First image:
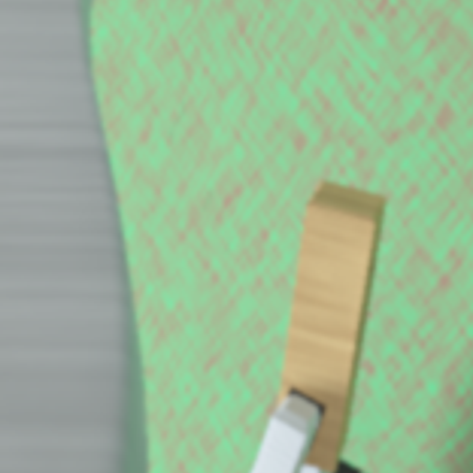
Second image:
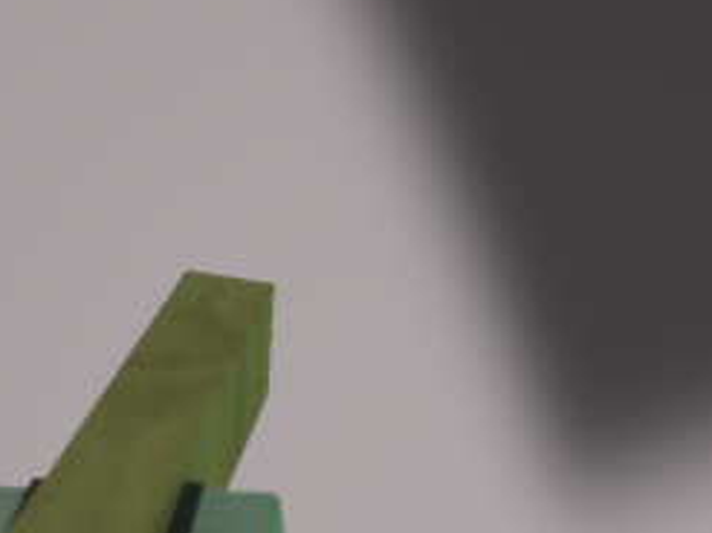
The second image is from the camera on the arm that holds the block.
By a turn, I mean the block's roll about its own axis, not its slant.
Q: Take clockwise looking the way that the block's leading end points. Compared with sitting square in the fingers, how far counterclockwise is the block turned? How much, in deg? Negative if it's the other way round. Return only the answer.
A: -8
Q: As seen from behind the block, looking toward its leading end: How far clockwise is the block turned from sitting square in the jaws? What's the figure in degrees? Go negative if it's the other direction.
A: +8
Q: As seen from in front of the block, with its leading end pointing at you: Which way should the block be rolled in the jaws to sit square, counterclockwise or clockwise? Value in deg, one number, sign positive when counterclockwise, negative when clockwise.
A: -8
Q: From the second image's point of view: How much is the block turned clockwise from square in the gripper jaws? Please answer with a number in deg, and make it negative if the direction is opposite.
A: +8
